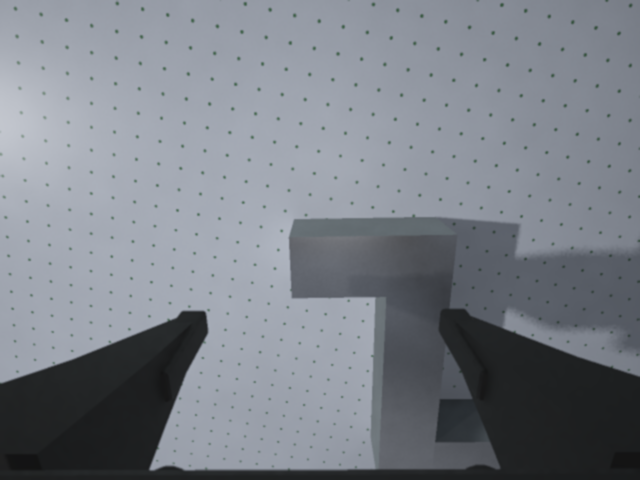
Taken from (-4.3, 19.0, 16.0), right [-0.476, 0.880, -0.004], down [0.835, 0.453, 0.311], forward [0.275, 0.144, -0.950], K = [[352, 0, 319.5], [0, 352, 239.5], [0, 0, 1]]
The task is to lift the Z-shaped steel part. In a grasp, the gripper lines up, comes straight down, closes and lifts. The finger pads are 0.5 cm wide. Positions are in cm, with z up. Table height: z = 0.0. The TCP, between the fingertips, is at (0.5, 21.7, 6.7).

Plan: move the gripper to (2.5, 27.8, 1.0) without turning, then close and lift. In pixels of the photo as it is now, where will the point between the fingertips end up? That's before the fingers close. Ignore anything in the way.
(413, 342)

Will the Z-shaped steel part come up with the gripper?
Yes
